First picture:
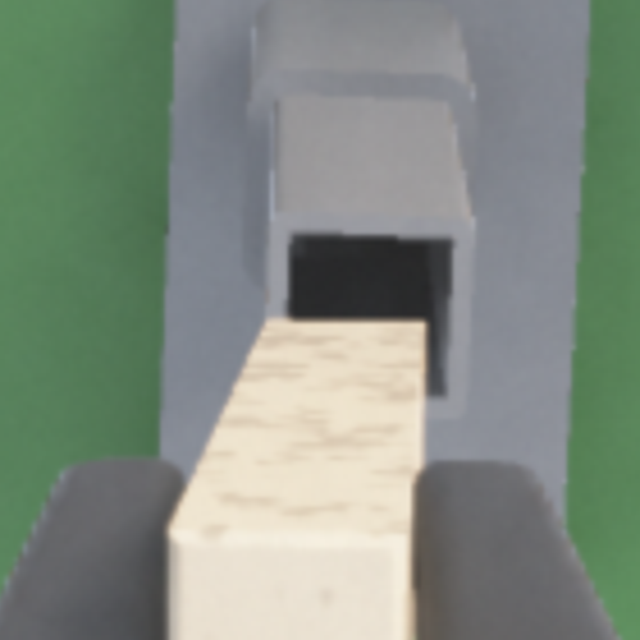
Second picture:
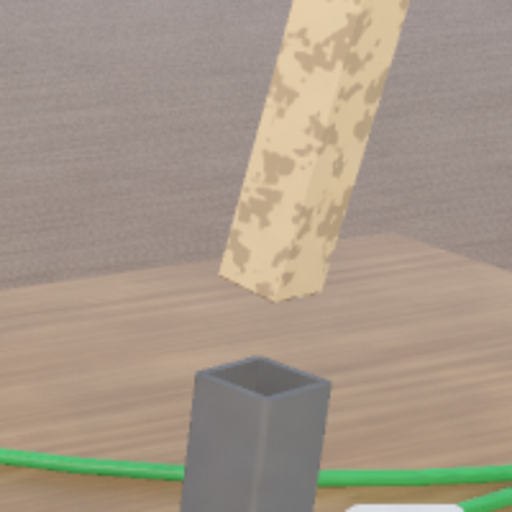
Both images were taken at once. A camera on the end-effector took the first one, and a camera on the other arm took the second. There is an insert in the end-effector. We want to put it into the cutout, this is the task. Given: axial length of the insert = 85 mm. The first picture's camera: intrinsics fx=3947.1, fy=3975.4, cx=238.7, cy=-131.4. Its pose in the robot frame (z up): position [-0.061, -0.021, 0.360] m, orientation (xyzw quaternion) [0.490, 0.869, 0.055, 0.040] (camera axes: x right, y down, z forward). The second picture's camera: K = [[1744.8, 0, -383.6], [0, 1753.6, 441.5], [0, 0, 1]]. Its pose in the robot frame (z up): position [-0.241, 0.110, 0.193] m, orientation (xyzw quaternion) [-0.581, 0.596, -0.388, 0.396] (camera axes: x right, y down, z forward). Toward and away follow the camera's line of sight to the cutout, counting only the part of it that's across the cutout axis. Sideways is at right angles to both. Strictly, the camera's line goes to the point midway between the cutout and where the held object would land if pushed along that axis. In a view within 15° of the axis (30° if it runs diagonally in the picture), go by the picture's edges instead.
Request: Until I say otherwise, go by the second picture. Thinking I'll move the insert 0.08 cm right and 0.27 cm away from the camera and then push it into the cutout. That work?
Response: No. That move goes the wrong way. Tilt the insert's tail end 8° left and 3° away from the camera, pivoting on its tip. Roll it 2° clockwise, as seen from its tail end. Shift the insert 0.08 cm right and 0.27 cm toward the camera. Then guide it straight in.

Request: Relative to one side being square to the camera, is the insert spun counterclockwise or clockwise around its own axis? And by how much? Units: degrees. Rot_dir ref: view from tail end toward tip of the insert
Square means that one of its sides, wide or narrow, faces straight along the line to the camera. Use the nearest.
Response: clockwise, 34°
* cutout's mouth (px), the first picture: (368, 315)
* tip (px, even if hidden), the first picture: (345, 400)
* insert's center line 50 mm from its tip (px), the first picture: (316, 523)
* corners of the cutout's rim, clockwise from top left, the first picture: (289, 231), (454, 238), (446, 399), (282, 392)
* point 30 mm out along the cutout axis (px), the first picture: (377, 440)
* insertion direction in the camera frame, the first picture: [0.02, -0.13, 0.99]
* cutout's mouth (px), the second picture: (263, 377)
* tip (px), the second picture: (268, 286)
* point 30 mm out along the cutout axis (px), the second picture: (289, 170)
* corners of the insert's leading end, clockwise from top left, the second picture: (223, 278), (264, 269), (314, 293), (273, 303)
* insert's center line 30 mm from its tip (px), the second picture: (328, 79)
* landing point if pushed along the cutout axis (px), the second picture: (258, 370)
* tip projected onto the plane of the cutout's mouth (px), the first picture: (342, 349)
